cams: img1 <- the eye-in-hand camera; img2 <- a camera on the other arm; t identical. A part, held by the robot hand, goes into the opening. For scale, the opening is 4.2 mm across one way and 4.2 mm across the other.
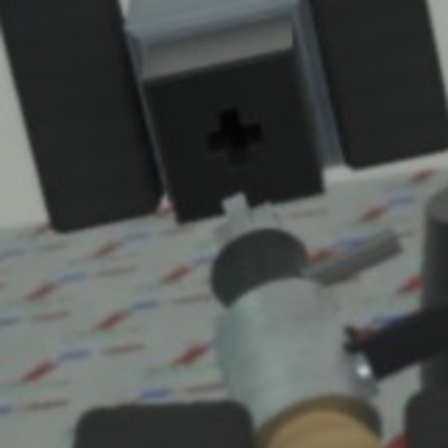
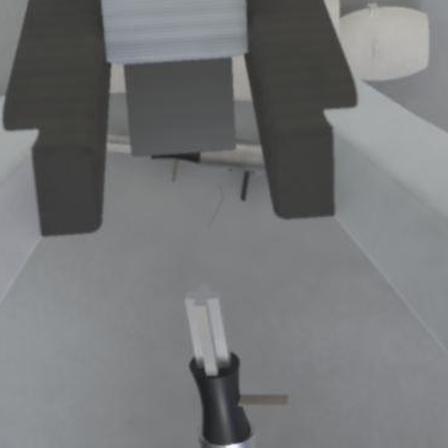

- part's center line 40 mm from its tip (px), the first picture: (309, 436)
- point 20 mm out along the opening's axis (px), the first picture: (230, 218)
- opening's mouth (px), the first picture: (233, 139)
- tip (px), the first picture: (245, 223)
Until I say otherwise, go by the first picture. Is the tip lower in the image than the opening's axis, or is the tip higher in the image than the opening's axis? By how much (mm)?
higher, 0.5 mm
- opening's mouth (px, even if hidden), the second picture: (182, 128)
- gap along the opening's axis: 22.8 mm
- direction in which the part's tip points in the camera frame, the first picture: [-0.12, -0.35, 0.93]
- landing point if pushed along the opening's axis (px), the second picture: (192, 128)
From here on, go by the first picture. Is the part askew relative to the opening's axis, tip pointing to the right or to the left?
left
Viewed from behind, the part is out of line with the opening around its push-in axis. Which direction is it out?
Counterclockwise
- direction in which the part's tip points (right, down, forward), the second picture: [-0.13, -0.89, -0.44]
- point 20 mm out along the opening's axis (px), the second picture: (191, 275)
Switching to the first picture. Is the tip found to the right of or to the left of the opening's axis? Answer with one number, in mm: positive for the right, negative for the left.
1.0
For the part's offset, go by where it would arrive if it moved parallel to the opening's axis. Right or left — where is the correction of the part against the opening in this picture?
Left
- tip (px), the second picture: (202, 295)
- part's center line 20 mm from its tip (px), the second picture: (224, 421)
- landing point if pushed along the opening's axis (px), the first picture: (248, 132)
